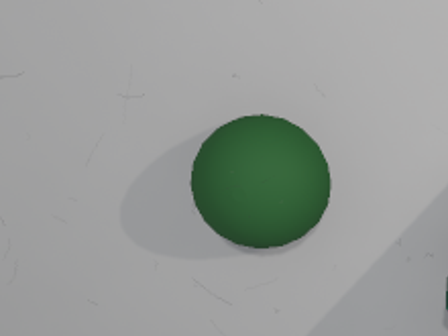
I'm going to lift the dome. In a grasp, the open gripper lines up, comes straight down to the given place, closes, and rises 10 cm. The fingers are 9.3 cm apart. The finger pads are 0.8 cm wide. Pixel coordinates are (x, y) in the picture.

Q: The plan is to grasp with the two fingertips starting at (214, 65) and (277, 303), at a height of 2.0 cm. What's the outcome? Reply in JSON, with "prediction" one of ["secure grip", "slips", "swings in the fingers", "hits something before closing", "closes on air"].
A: {"prediction": "slips"}
